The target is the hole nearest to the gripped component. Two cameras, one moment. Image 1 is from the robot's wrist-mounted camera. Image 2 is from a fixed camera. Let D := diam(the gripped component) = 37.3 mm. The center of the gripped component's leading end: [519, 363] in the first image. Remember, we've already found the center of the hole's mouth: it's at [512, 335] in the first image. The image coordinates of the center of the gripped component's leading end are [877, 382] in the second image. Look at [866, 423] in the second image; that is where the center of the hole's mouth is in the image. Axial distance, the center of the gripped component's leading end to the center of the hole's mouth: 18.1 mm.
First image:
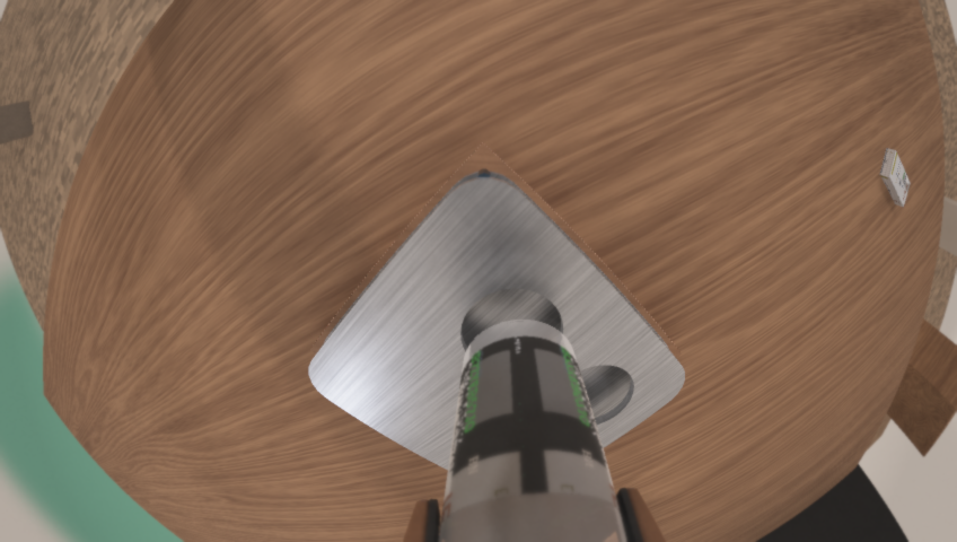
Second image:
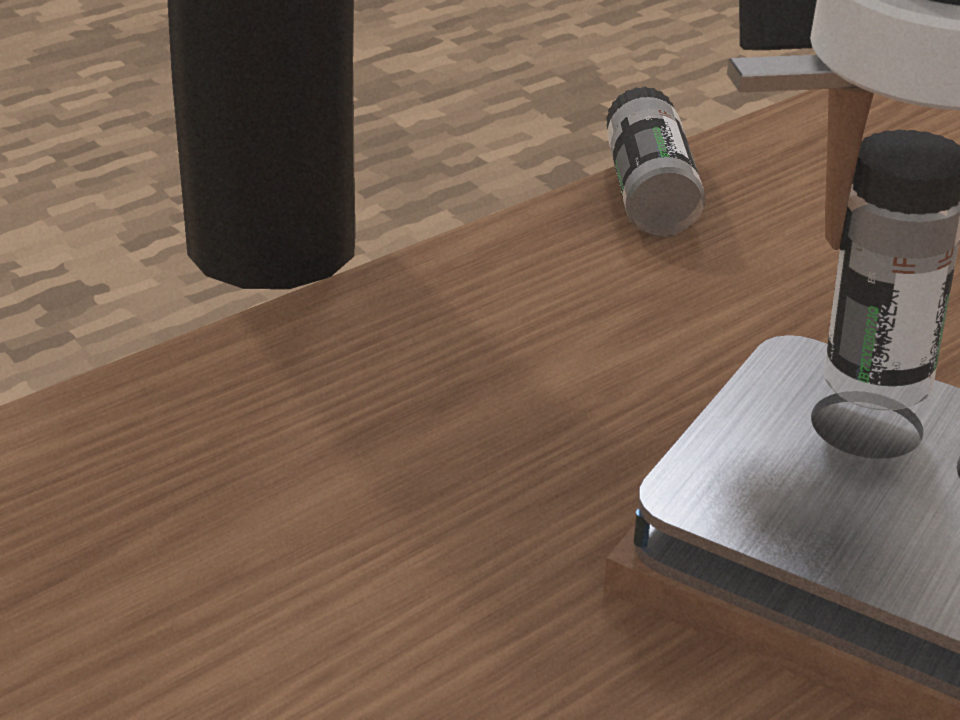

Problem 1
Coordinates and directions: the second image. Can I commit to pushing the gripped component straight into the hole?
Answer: No. Swing the gripped component's rear end 2° to the right, pivoting on its leading end. Then slide it straight in.
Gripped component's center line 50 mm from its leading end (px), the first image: [528, 492]
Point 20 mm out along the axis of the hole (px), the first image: [516, 368]
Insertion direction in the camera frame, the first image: [0.01, -0.39, 0.92]
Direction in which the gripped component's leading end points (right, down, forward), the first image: [0.05, -0.38, 0.93]
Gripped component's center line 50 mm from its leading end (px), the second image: [896, 259]
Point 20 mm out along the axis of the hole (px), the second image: [876, 378]
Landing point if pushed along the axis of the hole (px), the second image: [869, 423]
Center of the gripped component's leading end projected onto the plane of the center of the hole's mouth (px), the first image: [515, 334]
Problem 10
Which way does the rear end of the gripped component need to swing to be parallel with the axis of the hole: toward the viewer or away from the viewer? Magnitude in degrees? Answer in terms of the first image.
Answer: Away, 1°
